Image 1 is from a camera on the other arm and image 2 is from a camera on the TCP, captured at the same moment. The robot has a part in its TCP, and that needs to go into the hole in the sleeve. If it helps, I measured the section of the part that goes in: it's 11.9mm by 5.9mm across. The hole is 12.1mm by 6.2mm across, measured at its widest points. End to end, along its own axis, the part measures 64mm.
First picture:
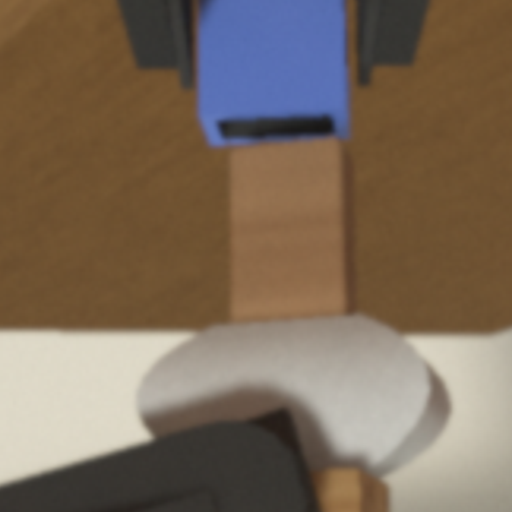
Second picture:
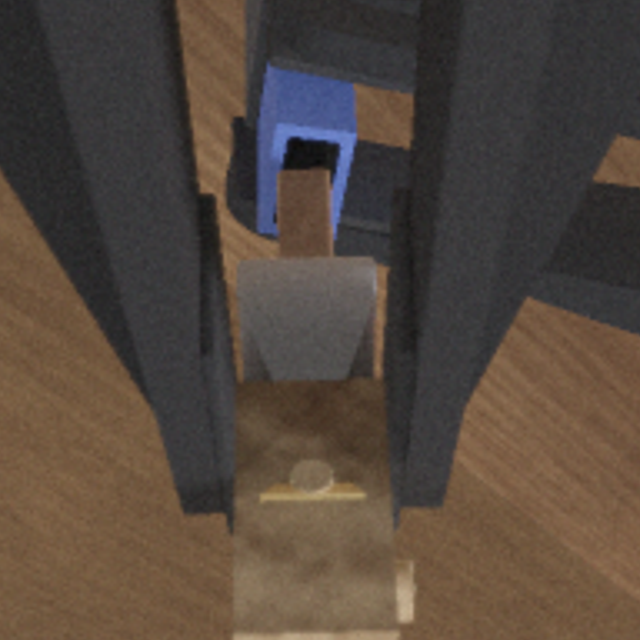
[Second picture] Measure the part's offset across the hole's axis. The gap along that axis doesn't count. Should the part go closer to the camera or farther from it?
Closer
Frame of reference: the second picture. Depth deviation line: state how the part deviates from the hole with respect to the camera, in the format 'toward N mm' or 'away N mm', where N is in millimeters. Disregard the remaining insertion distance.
away 1 mm
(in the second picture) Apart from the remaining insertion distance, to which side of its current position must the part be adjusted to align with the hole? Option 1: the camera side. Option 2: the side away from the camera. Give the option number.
1
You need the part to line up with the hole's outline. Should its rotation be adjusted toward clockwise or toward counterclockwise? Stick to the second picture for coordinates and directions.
It should be adjusted toward clockwise.
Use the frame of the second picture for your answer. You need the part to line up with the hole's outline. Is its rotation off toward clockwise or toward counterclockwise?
It's off toward counterclockwise.
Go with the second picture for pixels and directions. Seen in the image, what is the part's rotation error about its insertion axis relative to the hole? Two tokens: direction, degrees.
anticlockwise 10
